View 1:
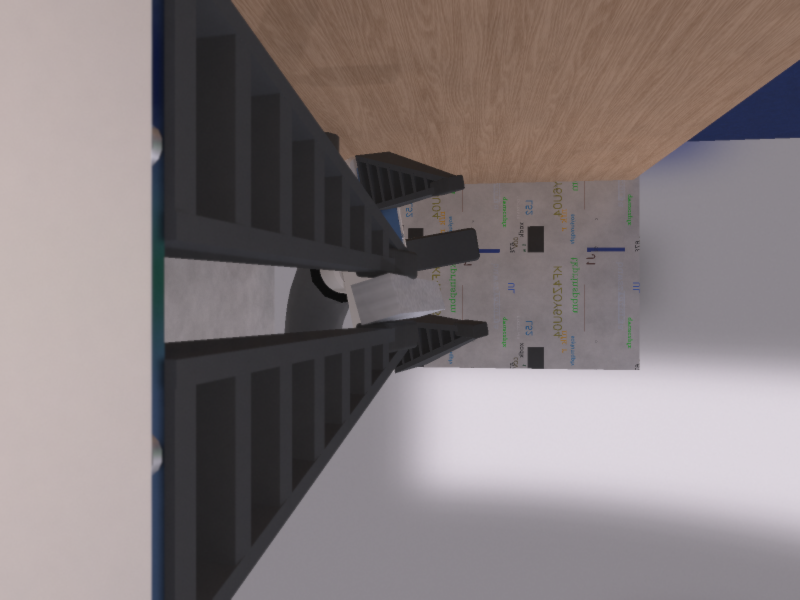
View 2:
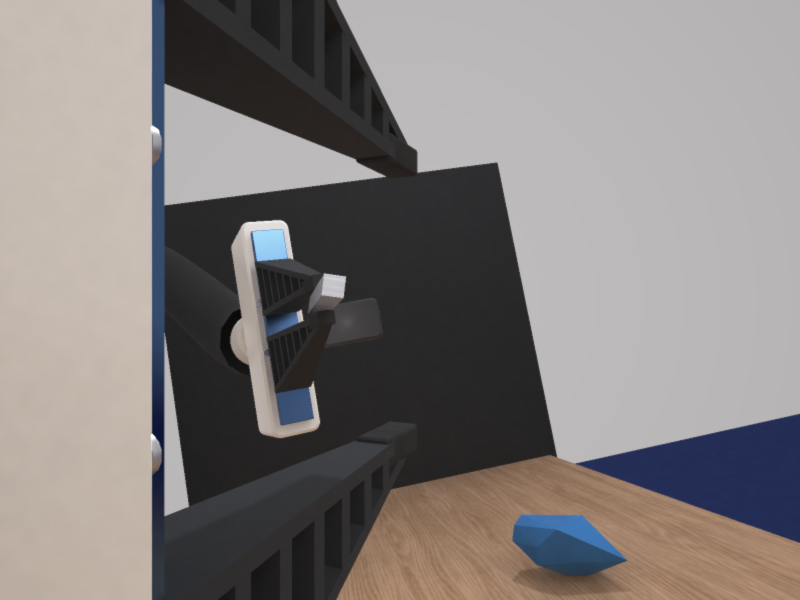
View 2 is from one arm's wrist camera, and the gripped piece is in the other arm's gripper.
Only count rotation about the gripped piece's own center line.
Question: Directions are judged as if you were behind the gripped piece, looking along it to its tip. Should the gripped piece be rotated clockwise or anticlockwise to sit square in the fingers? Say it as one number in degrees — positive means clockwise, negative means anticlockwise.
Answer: 16

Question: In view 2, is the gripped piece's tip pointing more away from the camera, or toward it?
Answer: toward

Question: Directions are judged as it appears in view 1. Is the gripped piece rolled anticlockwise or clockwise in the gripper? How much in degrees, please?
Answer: 16° anticlockwise

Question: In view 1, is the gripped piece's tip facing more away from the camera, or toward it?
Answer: away

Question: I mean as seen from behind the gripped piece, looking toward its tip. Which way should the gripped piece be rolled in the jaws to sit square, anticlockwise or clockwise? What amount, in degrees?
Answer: 16° clockwise

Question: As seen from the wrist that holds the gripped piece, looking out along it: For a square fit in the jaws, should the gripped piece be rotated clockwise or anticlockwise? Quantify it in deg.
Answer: 16° clockwise
